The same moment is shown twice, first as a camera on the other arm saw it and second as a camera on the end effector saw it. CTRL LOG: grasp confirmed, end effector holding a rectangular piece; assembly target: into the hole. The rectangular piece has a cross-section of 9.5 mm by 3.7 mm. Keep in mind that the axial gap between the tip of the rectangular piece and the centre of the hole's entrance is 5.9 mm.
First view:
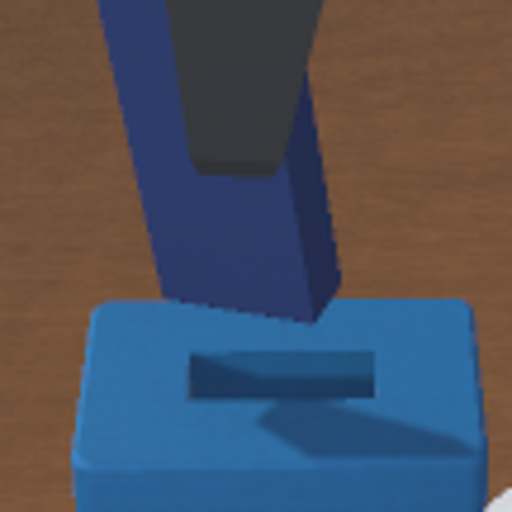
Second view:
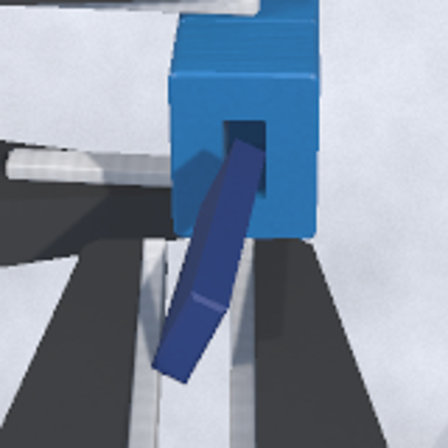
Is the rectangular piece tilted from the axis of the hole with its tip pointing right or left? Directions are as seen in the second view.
Right
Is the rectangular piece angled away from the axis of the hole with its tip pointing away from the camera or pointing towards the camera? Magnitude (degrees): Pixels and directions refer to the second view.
Away, 7 deg
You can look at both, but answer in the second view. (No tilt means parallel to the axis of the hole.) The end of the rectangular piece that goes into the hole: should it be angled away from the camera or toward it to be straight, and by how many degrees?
Toward the camera, 7°
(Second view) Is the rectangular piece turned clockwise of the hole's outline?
Yes.
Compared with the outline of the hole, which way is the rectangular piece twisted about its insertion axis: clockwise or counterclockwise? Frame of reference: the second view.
It's twisted clockwise.
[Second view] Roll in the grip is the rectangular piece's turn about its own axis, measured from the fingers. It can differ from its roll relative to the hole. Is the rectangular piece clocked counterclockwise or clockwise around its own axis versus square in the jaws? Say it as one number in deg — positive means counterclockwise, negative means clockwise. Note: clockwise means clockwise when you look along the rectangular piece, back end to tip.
-26
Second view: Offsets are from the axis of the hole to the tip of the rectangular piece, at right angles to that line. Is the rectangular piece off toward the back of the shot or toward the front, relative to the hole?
Toward the front
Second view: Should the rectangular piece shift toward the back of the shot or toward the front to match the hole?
Toward the back
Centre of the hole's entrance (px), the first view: (281,375)
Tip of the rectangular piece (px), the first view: (253,297)
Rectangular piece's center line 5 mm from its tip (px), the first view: (239,224)
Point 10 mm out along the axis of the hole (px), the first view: (278,225)
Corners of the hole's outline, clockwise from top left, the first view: (189,352), (374,350), (376,399), (185,401)
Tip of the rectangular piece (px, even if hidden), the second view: (233,177)
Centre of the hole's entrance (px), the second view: (244,160)
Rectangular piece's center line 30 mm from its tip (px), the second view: (195,315)
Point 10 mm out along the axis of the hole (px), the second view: (240,208)
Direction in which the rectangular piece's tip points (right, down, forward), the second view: [0.13, -0.41, 0.90]
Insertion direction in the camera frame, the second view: [0.06, -0.52, 0.85]
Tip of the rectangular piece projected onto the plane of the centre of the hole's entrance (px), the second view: (235,149)
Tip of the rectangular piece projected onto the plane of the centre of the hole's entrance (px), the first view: (255,384)
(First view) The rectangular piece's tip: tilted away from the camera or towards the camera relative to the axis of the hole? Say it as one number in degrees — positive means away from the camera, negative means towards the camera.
4
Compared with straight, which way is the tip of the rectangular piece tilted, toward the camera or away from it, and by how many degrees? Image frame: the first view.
Away from the camera, 4°
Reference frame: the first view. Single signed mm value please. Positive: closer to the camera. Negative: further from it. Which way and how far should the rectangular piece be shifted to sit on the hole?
-0.9
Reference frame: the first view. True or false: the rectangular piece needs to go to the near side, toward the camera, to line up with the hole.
False
